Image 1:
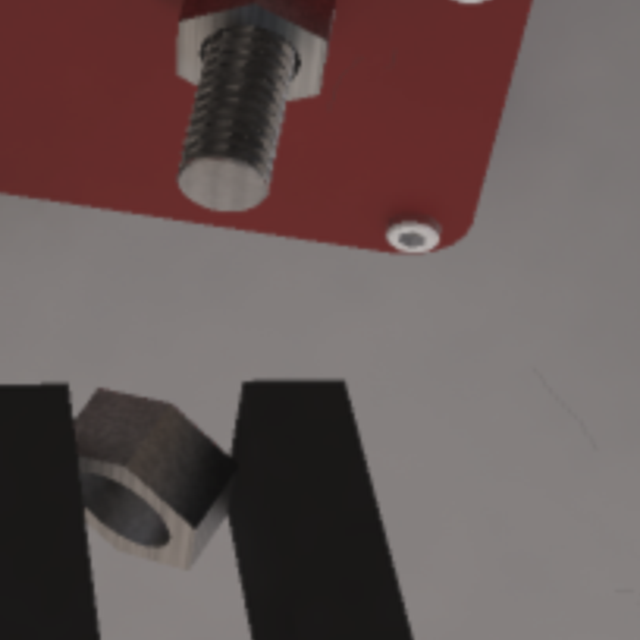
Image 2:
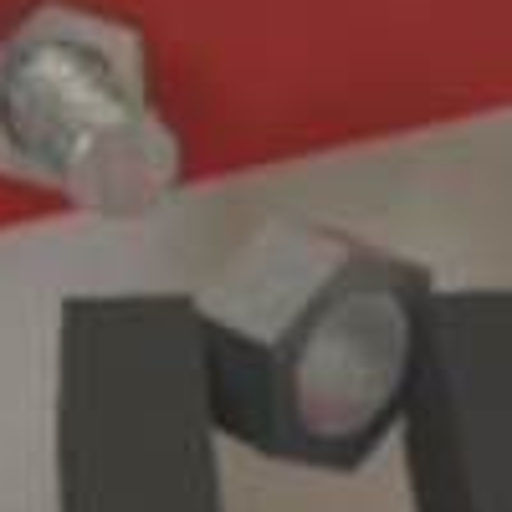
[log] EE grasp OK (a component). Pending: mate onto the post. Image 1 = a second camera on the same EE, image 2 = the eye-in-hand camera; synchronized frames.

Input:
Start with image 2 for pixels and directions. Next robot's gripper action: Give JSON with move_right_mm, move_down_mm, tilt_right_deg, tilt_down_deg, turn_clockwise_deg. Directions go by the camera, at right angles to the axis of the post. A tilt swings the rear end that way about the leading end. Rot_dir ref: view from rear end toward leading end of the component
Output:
{"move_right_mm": 0.2, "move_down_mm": 0.0, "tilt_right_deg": -20, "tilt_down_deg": 1, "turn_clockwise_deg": 0}
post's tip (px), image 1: (221, 186)
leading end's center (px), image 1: (166, 446)
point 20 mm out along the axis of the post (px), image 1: (176, 388)
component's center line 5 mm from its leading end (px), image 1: (133, 493)
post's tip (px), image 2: (125, 169)
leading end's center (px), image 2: (271, 324)
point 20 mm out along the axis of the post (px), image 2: (239, 287)
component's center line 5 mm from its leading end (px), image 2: (330, 353)
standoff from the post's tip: 25.4 mm
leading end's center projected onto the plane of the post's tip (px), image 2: (122, 170)
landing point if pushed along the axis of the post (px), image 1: (223, 186)
